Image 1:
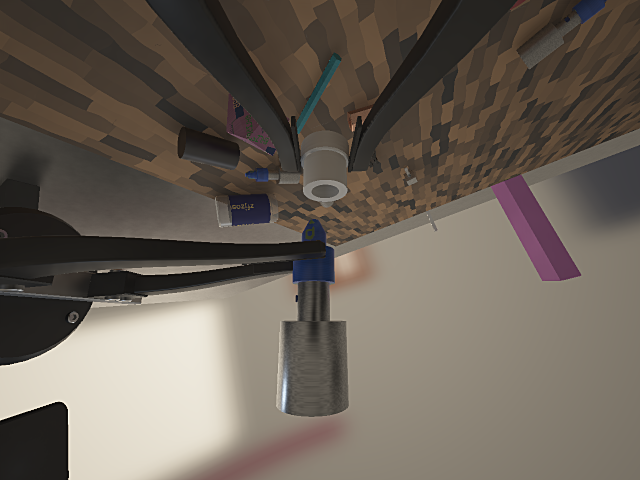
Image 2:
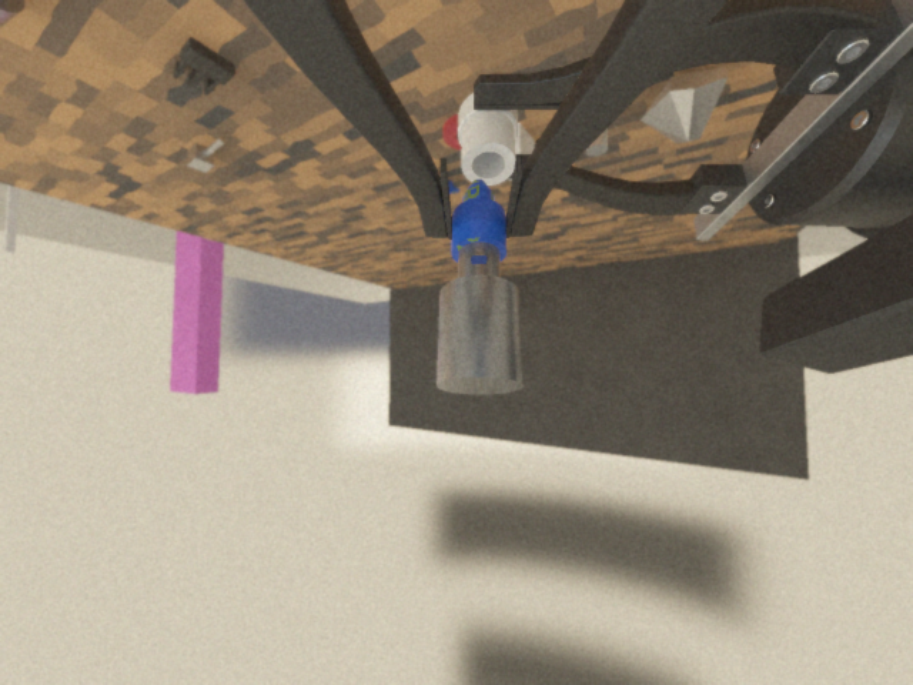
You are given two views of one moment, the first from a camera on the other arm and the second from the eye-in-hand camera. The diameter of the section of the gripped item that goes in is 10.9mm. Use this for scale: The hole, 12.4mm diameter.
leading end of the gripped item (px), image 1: (314, 221)
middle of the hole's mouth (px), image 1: (325, 191)
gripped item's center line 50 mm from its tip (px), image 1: (313, 341)
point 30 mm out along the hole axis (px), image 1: (325, 256)
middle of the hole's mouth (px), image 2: (488, 165)
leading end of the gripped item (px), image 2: (478, 183)
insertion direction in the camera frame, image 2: [0.02, -0.95, 0.31]
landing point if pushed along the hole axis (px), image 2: (478, 155)
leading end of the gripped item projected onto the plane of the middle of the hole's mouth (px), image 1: (314, 195)

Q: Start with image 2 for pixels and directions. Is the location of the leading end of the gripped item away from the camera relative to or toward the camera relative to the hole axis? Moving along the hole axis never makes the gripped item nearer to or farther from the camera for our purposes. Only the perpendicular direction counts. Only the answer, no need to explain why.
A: toward

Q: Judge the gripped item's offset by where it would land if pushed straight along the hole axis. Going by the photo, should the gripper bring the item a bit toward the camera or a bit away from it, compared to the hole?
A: A bit away from the camera, 5 mm.

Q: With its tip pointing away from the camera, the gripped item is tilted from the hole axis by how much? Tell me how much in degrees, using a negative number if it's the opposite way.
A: 0

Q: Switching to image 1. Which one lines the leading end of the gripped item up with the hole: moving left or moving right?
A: right

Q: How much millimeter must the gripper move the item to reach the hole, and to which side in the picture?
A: 5 mm to the right
